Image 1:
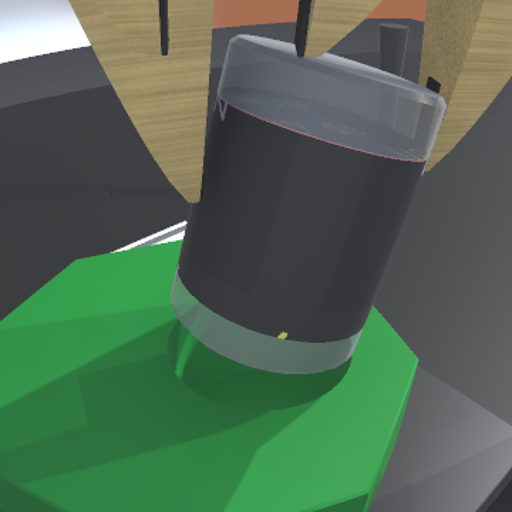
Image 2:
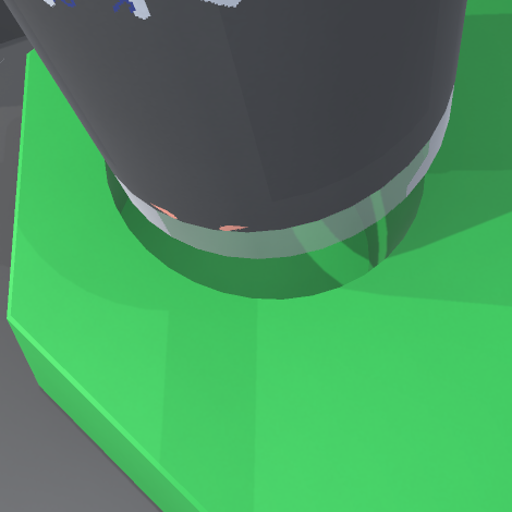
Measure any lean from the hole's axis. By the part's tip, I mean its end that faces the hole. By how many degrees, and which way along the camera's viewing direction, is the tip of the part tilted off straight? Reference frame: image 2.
6° away from the camera
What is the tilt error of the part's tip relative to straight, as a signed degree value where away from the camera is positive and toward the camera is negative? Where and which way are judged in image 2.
+6°
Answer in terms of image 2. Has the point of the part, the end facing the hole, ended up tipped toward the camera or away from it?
Away from it
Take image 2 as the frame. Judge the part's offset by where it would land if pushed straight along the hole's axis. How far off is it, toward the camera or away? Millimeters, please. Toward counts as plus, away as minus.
-2 mm
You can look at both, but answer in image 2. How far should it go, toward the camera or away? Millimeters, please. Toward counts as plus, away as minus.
+2 mm
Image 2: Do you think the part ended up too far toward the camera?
No
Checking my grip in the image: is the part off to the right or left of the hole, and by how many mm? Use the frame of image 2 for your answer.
Left, 1 mm
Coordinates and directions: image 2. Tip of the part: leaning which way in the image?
Right
